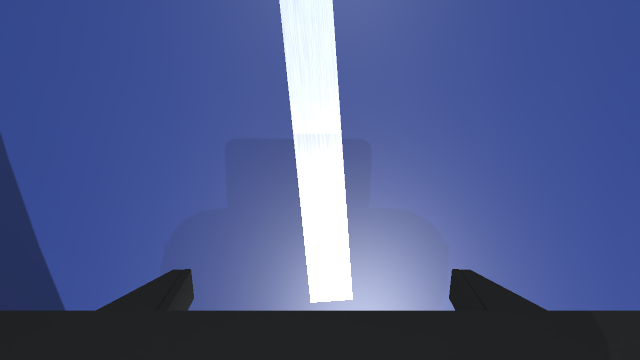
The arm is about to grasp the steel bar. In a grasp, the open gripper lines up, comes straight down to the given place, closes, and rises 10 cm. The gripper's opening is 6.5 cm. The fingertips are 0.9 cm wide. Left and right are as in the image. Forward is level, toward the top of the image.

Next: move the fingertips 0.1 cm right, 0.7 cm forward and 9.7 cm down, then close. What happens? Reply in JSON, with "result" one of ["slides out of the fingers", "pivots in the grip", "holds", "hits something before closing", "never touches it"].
{"result": "holds"}
